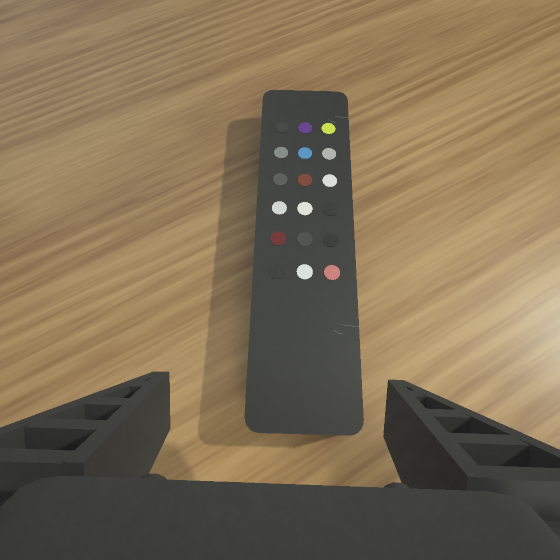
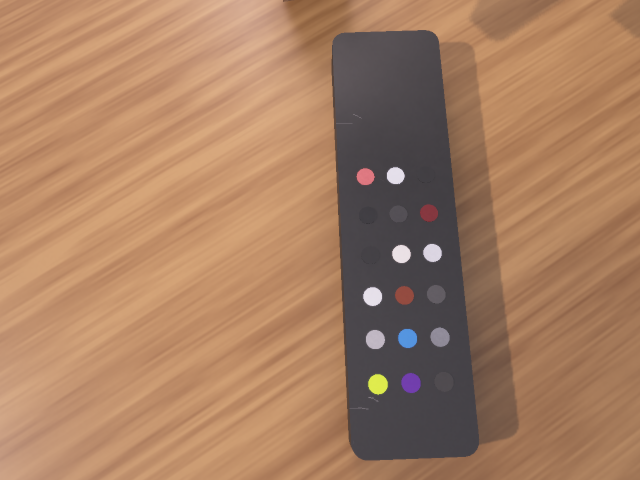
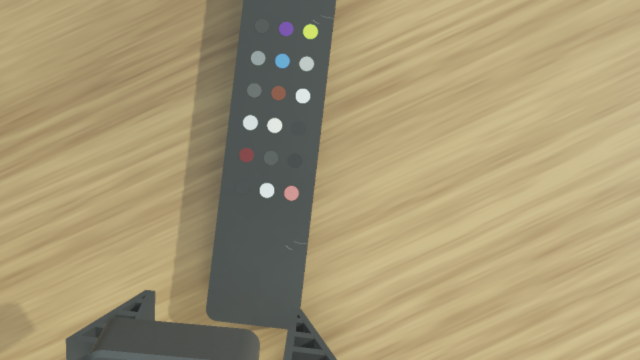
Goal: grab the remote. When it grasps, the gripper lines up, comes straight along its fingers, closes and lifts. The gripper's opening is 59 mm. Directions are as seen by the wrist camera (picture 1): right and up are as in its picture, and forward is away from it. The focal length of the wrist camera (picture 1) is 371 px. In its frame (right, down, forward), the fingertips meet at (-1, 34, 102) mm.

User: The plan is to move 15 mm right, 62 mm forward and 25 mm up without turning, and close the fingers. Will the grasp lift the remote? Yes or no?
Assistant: Yes

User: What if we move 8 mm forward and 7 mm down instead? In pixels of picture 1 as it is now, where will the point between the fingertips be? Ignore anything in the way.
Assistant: (277, 419)

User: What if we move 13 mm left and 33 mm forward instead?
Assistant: (241, 373)

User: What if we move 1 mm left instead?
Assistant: (272, 405)
